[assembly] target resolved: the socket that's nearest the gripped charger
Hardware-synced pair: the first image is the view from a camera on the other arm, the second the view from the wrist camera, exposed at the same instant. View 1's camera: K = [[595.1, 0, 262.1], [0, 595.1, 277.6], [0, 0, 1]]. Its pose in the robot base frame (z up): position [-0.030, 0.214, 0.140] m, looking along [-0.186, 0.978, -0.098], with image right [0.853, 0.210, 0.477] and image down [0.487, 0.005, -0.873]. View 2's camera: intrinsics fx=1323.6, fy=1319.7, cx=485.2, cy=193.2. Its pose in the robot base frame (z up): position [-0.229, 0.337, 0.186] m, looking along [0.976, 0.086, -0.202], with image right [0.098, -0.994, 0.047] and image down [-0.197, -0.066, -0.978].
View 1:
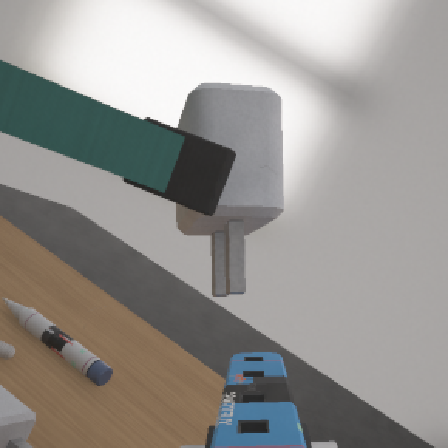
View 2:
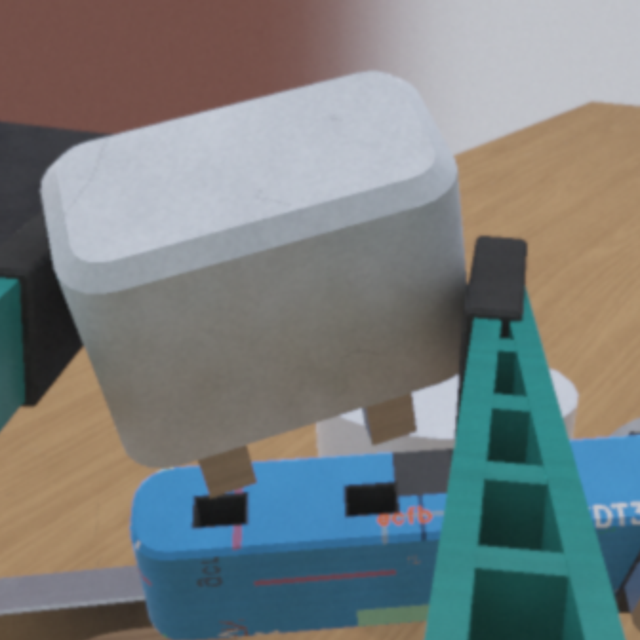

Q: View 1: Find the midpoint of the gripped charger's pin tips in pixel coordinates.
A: [227, 295]

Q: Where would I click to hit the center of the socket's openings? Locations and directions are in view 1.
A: [253, 366]

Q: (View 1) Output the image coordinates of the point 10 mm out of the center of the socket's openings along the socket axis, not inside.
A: [252, 330]

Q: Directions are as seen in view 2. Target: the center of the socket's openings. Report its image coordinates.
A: [296, 504]

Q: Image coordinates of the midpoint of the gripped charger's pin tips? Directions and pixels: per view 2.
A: [312, 455]

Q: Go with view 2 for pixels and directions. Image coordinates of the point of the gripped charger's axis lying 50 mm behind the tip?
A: [248, 174]

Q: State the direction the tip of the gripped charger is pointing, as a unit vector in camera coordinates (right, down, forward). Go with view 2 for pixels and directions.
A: [0.05, 0.74, 0.67]

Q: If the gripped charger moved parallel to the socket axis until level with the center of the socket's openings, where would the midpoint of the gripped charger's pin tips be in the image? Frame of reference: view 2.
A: [319, 542]

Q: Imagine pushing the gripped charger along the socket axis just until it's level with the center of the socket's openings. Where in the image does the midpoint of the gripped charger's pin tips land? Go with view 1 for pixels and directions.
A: [229, 368]

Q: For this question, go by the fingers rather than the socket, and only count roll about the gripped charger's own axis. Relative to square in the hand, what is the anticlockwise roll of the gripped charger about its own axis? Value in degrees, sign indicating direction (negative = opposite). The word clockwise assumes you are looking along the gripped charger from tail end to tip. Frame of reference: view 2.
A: 25

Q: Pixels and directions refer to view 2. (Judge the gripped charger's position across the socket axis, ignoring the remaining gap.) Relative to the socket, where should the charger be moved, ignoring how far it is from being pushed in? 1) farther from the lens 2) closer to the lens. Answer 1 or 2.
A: 1

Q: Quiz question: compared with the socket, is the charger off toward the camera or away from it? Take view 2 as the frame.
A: Toward it

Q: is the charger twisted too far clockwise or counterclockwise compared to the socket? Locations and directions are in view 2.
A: counterclockwise

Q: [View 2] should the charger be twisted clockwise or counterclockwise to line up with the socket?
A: clockwise

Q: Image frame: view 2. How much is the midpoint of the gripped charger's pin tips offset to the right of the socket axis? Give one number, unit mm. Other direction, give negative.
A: 3

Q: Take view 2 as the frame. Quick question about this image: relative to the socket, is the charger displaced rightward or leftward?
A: It's displaced rightward.

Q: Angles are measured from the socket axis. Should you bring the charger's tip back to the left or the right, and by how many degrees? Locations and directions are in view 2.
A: The left, 5°

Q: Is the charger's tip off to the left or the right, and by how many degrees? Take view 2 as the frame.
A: The right, 5°

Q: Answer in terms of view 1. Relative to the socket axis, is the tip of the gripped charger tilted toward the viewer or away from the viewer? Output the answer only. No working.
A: Toward
